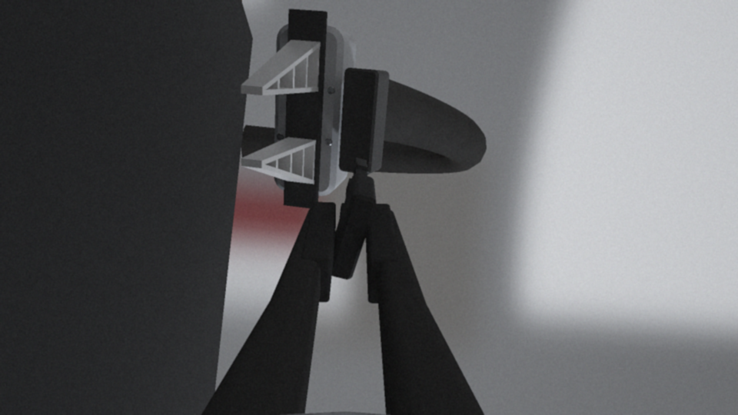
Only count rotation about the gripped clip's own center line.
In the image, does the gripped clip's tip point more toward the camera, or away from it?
Away
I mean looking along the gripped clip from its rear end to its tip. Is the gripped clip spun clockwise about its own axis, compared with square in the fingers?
Yes
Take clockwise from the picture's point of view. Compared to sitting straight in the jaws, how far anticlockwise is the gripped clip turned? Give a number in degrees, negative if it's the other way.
-14
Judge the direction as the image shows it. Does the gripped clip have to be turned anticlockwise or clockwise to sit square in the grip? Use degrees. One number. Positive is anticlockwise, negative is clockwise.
14
